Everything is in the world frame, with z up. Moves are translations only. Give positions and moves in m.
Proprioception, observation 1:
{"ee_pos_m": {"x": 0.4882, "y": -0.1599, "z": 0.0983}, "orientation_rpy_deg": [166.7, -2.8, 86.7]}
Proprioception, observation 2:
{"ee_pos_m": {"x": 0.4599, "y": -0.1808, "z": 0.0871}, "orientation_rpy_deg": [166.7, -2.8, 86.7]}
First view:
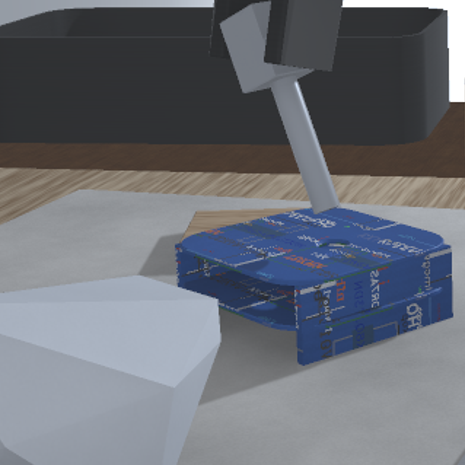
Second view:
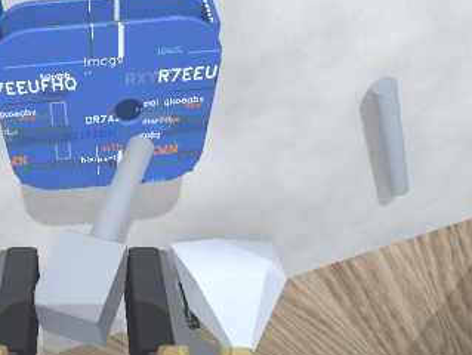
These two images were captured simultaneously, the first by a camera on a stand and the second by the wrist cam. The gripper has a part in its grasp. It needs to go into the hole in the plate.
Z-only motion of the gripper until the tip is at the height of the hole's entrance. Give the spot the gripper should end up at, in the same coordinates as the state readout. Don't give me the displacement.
{"x": 0.4599, "y": -0.1808, "z": 0.0742}

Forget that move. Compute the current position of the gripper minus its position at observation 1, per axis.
{"x": -0.0283, "y": -0.0209, "z": -0.0112}
